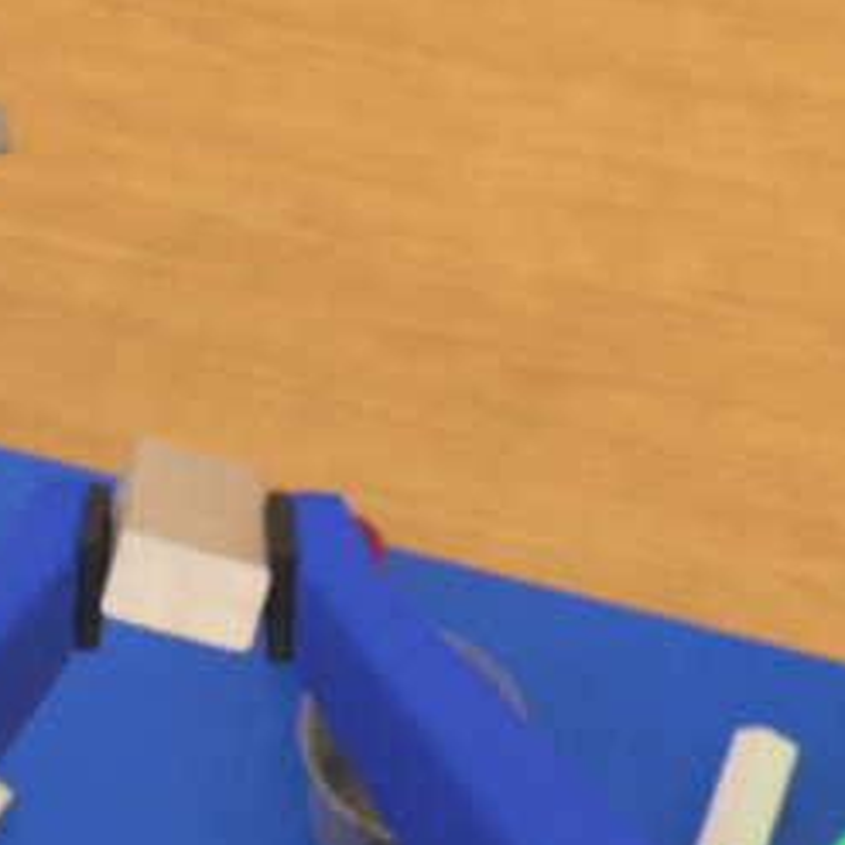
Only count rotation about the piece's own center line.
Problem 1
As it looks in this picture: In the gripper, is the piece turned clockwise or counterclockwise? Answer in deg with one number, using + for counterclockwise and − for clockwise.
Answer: -13
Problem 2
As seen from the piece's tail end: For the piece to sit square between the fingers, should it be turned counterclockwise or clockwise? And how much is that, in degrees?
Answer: 13 degrees counterclockwise
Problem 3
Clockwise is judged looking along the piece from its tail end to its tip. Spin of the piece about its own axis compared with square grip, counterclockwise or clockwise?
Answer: Clockwise
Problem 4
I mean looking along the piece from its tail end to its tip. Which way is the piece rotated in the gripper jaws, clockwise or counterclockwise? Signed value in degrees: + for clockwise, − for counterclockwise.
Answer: 13
